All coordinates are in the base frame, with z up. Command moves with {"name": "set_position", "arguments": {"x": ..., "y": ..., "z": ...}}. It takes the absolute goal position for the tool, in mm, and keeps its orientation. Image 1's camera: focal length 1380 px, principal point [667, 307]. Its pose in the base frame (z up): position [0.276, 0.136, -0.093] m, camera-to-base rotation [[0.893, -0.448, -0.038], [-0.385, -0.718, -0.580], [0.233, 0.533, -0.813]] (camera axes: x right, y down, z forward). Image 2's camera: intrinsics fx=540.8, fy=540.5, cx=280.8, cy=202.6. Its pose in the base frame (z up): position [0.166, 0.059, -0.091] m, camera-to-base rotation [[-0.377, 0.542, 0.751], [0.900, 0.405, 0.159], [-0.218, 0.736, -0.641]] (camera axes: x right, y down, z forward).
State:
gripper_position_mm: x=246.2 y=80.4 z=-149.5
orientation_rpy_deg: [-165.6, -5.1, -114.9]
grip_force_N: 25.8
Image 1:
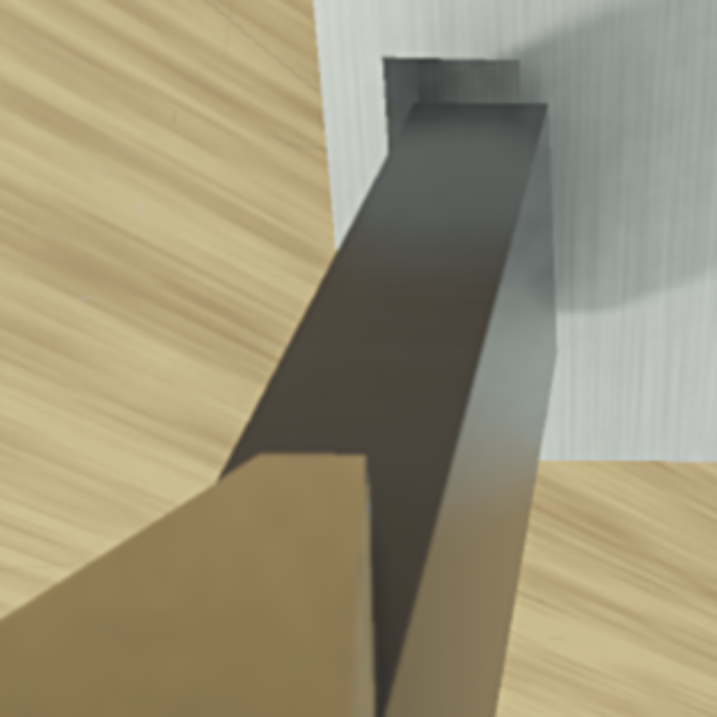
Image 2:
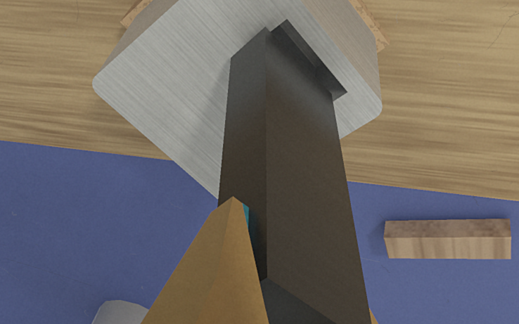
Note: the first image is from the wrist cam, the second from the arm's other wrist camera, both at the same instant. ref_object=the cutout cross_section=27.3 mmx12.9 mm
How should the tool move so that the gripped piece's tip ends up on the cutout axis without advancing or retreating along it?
{"name": "set_position", "arguments": {"x": 244.5, "y": 84.6, "z": -150.1}}
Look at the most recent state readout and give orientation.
[-165.6, -5.1, -114.9]
